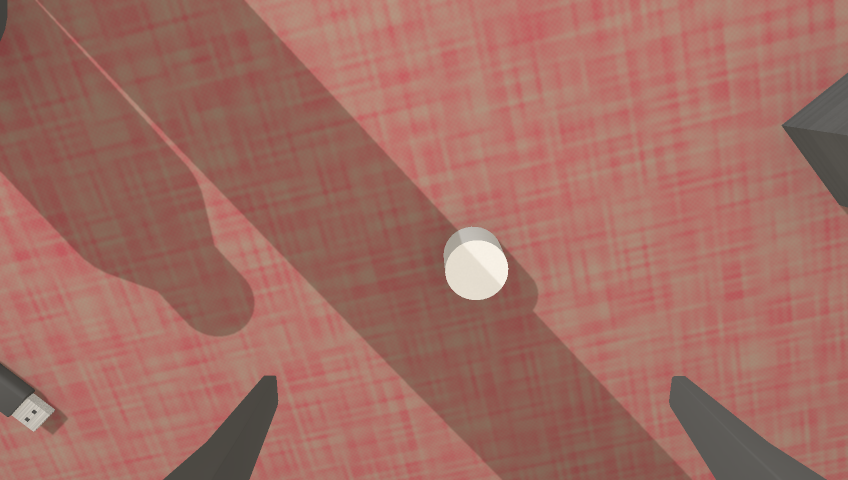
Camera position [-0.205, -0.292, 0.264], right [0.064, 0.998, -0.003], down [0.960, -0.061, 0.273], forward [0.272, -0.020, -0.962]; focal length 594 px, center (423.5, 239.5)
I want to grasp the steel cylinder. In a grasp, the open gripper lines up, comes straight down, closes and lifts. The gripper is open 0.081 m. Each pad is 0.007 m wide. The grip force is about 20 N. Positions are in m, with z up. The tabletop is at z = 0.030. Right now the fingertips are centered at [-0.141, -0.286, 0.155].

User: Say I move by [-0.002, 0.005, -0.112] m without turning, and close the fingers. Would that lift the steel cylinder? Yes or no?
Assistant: No
